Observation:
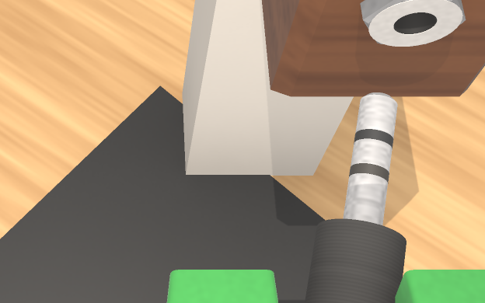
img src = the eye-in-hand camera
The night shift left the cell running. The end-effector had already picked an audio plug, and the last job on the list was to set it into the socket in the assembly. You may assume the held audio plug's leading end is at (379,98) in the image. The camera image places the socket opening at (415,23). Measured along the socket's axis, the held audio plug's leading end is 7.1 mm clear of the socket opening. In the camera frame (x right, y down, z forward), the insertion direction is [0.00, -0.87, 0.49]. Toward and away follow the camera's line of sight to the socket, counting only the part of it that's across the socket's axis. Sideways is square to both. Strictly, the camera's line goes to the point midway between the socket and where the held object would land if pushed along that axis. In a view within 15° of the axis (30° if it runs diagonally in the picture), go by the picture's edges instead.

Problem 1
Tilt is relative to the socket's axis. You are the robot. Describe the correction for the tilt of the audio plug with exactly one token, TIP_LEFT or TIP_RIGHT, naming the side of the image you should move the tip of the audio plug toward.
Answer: TIP_LEFT

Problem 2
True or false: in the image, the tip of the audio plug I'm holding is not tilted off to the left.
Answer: True

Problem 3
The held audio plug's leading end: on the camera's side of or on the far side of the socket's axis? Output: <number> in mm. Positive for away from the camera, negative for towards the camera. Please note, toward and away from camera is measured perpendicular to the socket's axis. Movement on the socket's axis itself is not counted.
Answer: 0.8
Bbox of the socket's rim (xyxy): [393, 12, 436, 34]
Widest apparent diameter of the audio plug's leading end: 26 px
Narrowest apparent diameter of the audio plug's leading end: 11 px
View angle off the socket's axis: 59.7 deg
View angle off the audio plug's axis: 62.9 deg
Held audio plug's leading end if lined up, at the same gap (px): (427,87)
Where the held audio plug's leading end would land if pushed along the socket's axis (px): (369,35)
